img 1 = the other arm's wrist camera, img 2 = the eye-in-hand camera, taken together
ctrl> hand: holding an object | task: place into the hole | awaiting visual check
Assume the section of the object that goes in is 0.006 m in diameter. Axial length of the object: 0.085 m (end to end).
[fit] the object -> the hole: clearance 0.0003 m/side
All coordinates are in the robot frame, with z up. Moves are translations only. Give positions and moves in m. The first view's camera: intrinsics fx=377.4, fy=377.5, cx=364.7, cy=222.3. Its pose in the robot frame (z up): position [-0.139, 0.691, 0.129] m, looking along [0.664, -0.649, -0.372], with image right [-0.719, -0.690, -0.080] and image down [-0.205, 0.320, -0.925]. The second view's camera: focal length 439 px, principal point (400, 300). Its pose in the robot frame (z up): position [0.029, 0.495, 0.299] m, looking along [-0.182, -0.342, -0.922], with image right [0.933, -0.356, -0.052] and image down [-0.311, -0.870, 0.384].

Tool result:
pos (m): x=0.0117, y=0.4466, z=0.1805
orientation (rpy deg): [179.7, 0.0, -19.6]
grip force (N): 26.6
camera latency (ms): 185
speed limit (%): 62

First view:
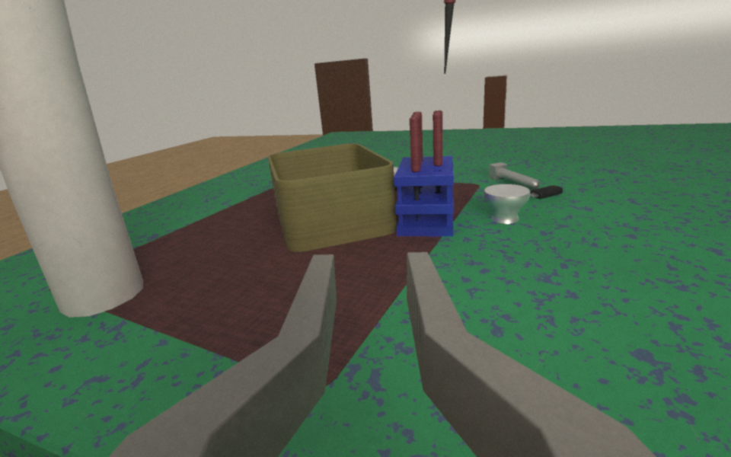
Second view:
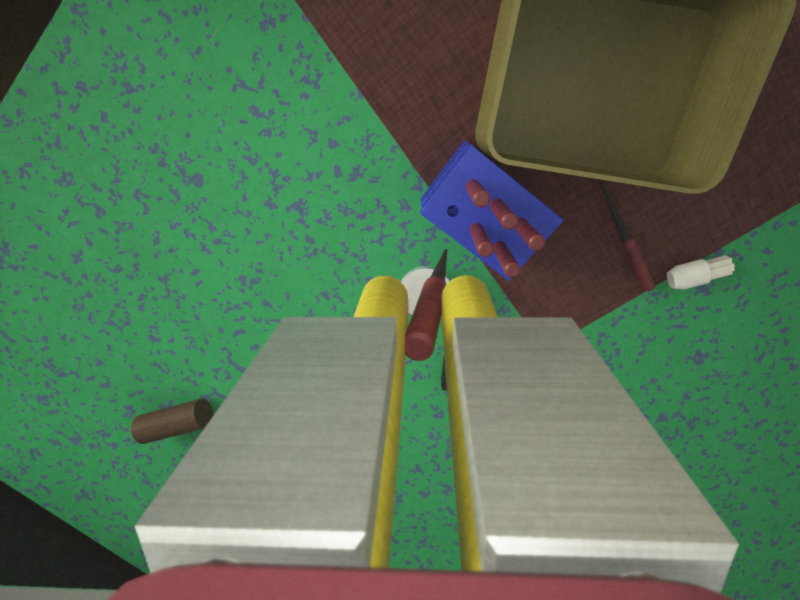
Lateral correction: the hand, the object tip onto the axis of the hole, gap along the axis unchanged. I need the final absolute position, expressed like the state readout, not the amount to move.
x=0.0189, y=0.4461, z=0.1805
